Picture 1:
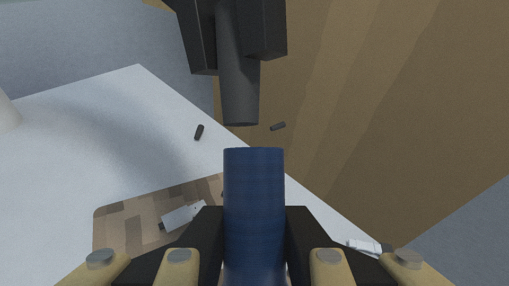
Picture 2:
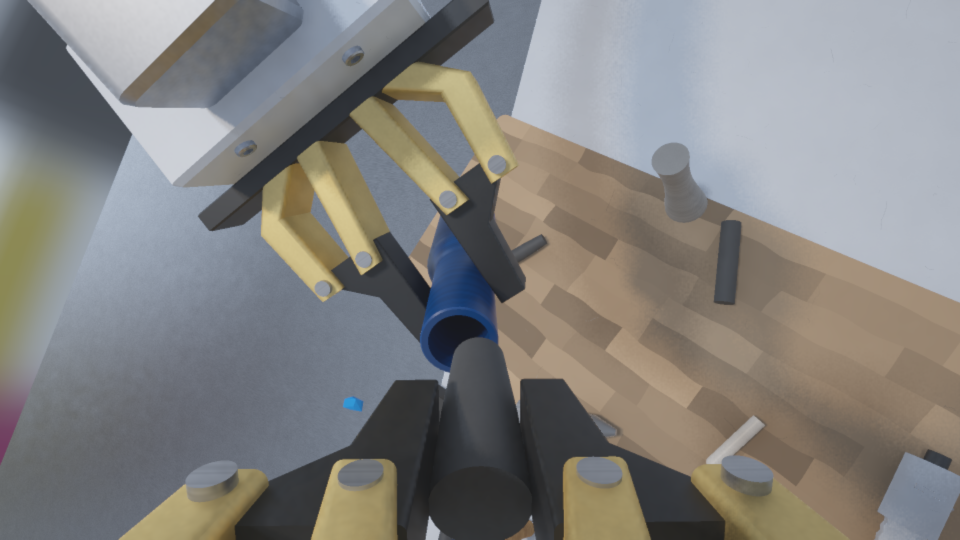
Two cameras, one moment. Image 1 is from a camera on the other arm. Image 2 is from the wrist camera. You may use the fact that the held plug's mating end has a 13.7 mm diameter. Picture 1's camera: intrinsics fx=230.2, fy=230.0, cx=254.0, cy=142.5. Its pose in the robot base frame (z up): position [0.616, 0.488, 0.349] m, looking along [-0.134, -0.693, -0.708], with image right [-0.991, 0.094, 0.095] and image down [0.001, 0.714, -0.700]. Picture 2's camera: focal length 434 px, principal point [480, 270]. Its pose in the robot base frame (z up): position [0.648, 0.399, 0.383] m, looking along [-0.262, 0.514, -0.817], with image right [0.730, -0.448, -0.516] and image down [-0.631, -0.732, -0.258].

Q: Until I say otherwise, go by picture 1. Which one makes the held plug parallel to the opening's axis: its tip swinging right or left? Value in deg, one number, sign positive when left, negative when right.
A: 1.4
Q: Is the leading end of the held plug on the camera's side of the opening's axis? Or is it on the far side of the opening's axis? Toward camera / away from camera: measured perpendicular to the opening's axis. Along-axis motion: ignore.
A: Far side
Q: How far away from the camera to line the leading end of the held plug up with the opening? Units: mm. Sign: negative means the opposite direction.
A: -2
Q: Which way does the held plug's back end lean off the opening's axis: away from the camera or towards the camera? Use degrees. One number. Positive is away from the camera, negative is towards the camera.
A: -1.6
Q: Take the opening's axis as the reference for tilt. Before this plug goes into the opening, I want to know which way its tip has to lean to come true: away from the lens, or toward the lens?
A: Toward the lens
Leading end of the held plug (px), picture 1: [241, 124]
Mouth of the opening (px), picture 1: [253, 148]
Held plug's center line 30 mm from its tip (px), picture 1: [238, 32]
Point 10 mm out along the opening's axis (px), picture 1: [253, 115]
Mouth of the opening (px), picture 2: [459, 342]
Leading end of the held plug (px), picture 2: [478, 360]
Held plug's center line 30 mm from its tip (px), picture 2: [480, 468]
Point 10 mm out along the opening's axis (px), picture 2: [457, 368]
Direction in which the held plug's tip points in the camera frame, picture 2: [-0.01, -0.36, 0.93]
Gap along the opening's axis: 8 mm
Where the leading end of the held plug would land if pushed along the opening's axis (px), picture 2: [478, 340]
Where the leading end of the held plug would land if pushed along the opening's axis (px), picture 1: [241, 148]
